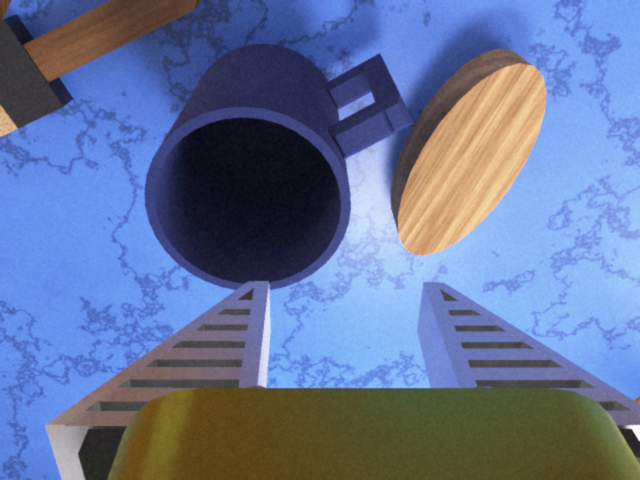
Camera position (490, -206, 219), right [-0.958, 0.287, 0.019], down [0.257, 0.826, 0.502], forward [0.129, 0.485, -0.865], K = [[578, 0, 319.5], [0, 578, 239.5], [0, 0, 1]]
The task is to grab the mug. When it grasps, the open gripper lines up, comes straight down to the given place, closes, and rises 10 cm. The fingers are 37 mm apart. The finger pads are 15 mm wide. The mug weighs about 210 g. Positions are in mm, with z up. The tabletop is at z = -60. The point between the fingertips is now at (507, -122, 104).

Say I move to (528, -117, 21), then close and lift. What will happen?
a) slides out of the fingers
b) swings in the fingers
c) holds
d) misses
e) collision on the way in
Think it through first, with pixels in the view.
Open fingertips: (234, 196) and (331, 196)
Their height above the table: 81 mm
Way in: a finger hits the mug at (343, 235).
Answer: e

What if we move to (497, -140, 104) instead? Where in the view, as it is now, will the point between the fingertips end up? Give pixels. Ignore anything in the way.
(367, 233)

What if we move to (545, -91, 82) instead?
(250, 370)
